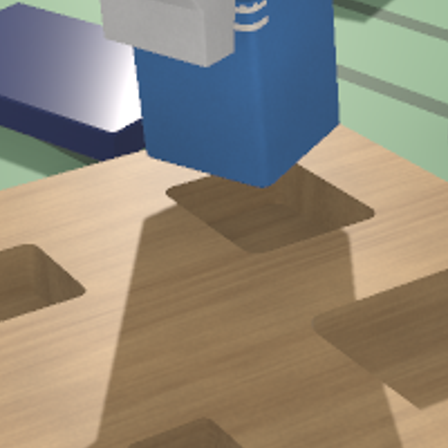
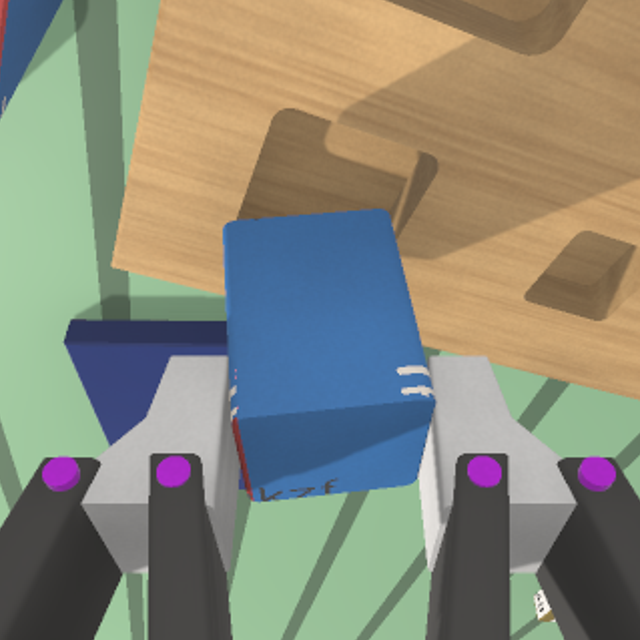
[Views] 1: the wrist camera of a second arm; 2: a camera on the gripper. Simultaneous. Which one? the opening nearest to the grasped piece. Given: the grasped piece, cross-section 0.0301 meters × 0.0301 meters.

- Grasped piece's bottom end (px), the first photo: [243, 139]
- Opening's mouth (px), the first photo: [268, 202]
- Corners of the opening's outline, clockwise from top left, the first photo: [159, 190], [282, 154], [382, 214], [252, 256]
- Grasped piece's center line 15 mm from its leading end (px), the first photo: [236, 75]
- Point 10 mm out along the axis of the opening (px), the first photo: [270, 158]
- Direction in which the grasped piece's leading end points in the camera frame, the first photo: [0.17, 0.88, 0.45]
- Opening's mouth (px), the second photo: [332, 199]
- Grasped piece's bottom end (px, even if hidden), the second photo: [308, 270]
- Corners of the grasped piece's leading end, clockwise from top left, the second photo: [223, 221], [388, 207], [378, 311], [240, 324]
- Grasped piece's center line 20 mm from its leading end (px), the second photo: [320, 354]
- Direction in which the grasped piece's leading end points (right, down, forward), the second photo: [-0.12, -0.80, 0.58]
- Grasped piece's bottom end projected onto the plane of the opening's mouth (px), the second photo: [309, 236]
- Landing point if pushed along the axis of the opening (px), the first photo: [241, 181]

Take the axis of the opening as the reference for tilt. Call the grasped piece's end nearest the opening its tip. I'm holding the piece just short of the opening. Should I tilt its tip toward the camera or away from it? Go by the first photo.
Toward the camera.

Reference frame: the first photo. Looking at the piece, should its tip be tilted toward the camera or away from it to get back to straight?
toward

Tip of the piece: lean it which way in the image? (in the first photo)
Left

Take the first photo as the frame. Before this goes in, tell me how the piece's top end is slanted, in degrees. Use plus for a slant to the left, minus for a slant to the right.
+6°

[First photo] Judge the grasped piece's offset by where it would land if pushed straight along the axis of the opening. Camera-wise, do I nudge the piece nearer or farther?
nearer

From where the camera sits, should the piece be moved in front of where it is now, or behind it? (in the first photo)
in front

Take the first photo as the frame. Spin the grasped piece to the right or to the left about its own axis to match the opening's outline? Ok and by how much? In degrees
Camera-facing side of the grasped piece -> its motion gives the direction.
21 degrees left

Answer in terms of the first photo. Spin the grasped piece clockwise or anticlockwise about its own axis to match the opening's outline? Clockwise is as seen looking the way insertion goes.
Clockwise

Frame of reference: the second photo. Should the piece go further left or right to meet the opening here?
right
